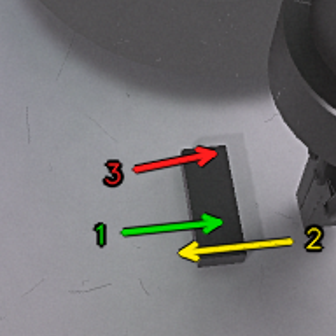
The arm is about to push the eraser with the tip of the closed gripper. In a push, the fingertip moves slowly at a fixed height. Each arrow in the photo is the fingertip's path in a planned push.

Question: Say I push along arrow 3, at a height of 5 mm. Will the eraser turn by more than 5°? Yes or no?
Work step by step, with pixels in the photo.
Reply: The push goes from (136, 169) to (213, 153).
In the photo, it goes mostly right.
The center of mass is at (211, 205).
The push's line passes above the center of mass.
Pushing right, above the center of mass, turns it clockwise.
Answer: Yes
